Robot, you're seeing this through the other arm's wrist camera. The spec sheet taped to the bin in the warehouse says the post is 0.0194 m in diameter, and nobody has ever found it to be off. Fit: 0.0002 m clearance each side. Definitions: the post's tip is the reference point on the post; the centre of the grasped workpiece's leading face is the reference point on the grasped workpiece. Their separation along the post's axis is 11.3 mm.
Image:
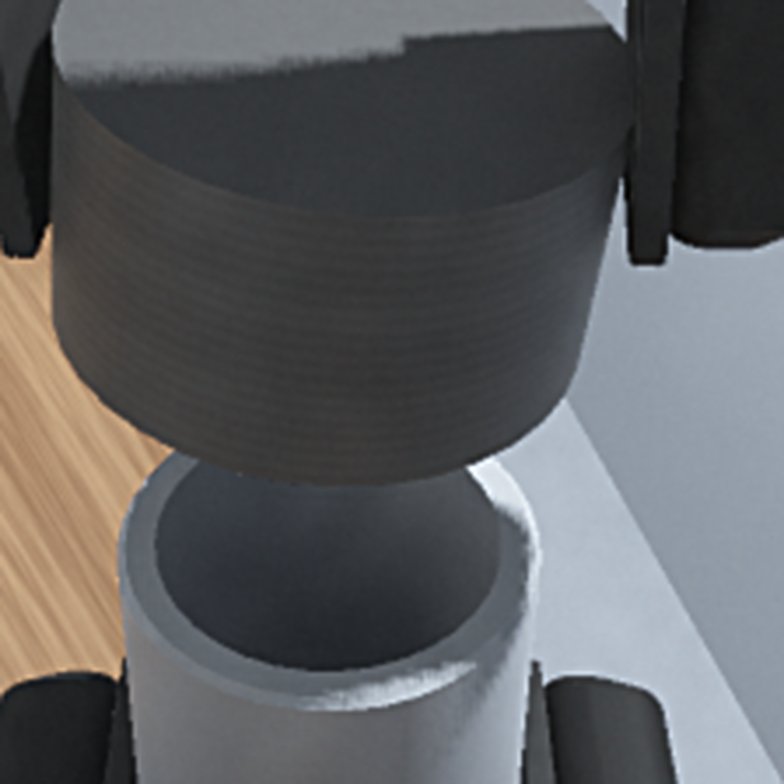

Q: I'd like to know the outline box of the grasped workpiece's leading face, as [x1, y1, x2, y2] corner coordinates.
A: [51, 158, 578, 491]

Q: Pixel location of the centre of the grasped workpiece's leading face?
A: (318, 305)

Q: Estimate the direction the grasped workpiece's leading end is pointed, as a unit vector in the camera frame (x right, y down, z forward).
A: [-0.11, 0.81, 0.58]

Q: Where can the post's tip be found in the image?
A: (328, 535)

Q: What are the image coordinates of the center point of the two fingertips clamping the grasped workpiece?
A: (339, 197)

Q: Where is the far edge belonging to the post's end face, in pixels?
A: (328, 395)

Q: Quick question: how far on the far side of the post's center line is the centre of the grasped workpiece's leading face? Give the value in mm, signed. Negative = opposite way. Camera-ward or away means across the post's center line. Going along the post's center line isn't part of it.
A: 2.7

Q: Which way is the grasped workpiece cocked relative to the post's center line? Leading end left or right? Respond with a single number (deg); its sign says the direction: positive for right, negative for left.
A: -6

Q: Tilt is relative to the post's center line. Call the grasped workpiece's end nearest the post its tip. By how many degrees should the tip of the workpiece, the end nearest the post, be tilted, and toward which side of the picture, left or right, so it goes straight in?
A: 6° to the right

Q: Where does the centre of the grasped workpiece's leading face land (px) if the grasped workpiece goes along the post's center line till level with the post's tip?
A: (319, 494)

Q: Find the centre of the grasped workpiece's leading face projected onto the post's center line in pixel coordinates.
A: (328, 344)

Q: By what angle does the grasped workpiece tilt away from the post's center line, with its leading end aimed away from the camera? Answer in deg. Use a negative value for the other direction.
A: 0

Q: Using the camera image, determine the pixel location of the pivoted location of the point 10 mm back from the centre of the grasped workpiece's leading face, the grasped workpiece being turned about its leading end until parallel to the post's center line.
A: (317, 109)

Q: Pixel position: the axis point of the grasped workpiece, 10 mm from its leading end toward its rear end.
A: (341, 110)

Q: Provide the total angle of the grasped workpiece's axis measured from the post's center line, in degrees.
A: 6°
